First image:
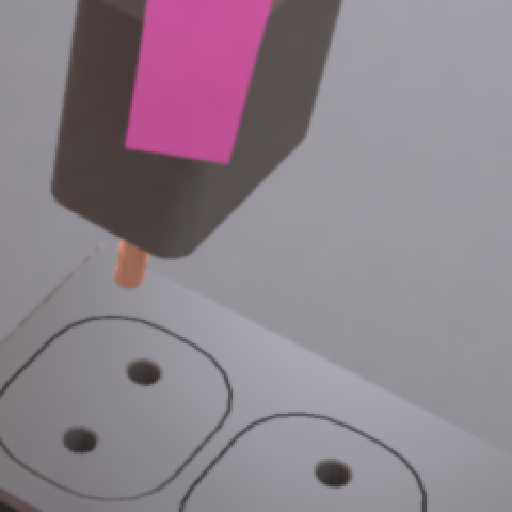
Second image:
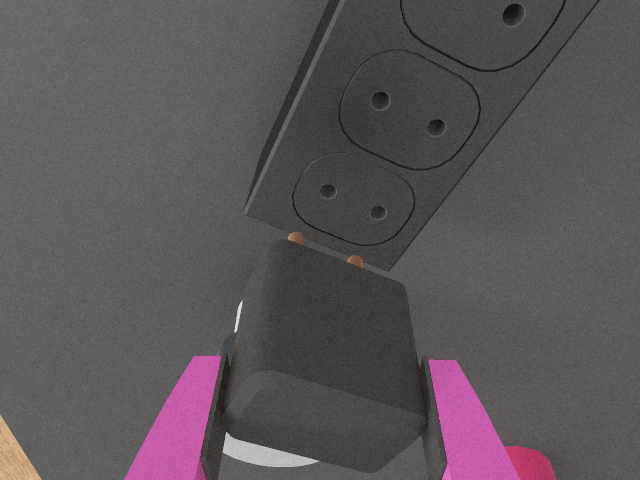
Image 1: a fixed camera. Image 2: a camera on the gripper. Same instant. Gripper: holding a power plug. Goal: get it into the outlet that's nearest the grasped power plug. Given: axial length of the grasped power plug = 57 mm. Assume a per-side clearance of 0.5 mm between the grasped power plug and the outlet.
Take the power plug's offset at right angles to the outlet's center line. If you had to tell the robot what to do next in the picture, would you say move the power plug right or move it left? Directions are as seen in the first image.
I'd say move it left.
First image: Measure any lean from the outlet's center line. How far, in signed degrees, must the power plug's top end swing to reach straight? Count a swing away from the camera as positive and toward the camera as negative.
+2°
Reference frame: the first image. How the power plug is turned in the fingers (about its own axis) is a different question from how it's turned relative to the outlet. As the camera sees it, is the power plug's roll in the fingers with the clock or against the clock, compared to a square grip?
with the clock
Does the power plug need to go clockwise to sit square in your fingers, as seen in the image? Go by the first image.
No
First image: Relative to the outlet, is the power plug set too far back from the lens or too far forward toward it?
Too far back from the lens, 7.9 mm.
